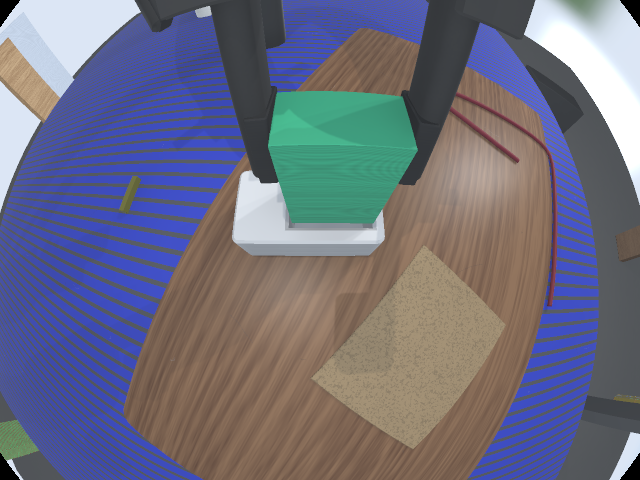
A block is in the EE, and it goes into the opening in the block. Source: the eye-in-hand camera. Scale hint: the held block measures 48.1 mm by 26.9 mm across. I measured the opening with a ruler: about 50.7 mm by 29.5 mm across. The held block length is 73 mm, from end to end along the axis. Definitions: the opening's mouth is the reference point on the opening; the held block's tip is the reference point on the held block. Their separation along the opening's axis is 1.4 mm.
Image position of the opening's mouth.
(330, 204)
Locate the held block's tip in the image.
(332, 202)
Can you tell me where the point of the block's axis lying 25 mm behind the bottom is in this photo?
(335, 182)
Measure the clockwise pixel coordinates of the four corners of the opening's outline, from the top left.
(290, 183), (369, 183), (373, 227), (288, 227)
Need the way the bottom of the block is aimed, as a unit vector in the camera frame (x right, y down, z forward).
[0.00, 0.27, 0.96]
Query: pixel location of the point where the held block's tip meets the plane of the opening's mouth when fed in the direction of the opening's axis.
(332, 203)
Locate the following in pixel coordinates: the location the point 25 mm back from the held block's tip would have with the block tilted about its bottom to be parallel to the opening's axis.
(335, 182)
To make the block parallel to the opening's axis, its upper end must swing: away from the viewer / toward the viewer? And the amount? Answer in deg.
0 degrees
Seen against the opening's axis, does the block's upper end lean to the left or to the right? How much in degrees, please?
0 degrees
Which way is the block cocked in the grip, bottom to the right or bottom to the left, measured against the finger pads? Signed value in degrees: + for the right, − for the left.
0
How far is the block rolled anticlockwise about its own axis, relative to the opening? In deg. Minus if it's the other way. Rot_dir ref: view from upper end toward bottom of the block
0
